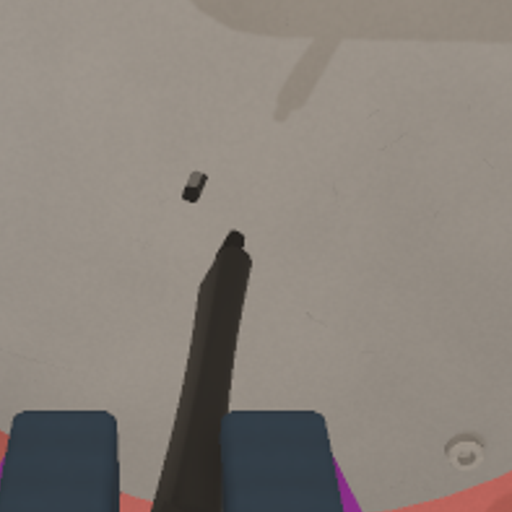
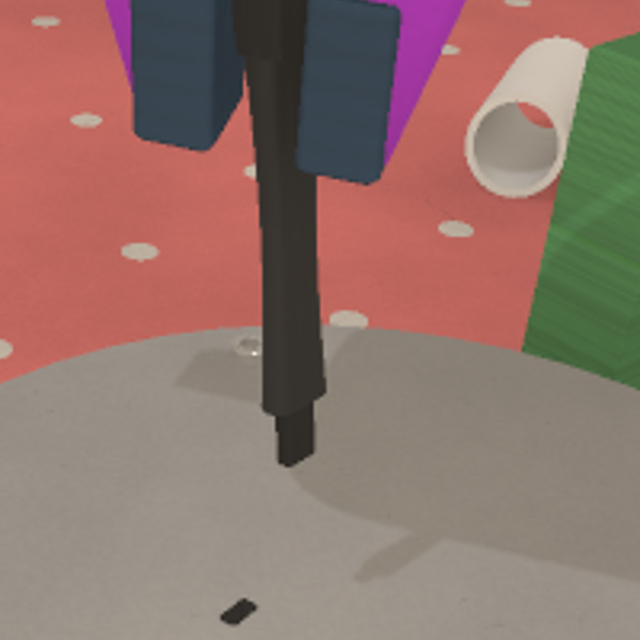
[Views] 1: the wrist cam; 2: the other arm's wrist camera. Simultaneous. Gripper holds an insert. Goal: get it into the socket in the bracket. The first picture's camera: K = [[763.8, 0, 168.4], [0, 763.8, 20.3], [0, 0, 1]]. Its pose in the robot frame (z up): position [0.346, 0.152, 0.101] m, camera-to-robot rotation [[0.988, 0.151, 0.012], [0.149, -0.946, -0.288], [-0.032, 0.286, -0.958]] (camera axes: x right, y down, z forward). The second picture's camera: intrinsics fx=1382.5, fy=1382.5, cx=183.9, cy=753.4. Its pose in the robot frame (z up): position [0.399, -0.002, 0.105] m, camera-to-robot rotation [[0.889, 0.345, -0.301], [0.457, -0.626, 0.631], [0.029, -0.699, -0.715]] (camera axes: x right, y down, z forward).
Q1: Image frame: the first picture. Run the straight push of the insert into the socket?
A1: No. Swing the insert's tail end 8° right and 3° away from the camera, pivoting on its leading end. Roll it 6° counterclockwise, as seen from its tail end. Move the insert 4.0 mm left and 2.9 mm away from the camera. Then push it straight in.
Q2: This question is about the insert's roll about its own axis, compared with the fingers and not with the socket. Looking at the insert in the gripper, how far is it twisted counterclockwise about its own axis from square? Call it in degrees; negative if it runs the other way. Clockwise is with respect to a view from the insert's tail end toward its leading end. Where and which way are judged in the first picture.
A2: -27
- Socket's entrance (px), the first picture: (194, 187)
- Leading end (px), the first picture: (230, 245)
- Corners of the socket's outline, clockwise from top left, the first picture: (192, 169), (209, 175), (196, 204), (180, 198)
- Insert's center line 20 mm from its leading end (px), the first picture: (208, 369)
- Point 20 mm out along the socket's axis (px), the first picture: (194, 279)
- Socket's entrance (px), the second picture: (238, 612)
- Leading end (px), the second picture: (296, 457)
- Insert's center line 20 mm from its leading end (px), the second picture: (289, 254)
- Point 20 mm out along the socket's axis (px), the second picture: (250, 450)
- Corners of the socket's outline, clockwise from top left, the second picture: (216, 618), (243, 597), (260, 606), (234, 627)
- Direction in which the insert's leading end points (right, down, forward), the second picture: [0.08, 0.76, 0.64]
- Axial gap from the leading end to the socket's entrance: 18.2 mm
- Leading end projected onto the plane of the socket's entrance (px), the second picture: (281, 603)
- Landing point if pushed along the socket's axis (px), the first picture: (224, 166)
